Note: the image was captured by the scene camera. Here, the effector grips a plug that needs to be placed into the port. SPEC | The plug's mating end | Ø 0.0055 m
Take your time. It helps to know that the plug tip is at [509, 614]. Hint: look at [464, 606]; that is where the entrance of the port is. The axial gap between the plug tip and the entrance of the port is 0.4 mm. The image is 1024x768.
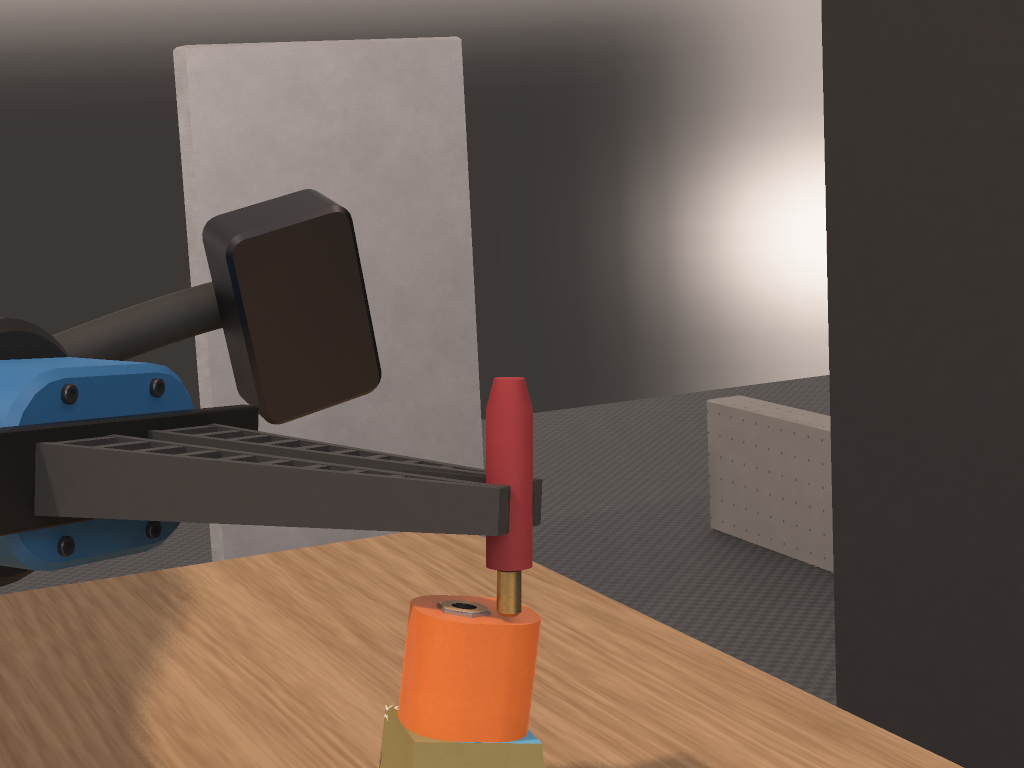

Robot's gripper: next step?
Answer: Tilt the plug's rear end 6° right, pivoting on its tip. Shift the plug 10 mm left and 5 mm away from the camera. Then push it straight in.
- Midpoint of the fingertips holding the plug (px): [520, 506]
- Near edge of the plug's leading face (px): [509, 616]
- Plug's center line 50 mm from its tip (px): [509, 390]
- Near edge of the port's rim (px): [463, 609]
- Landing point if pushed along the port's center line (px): [508, 616]
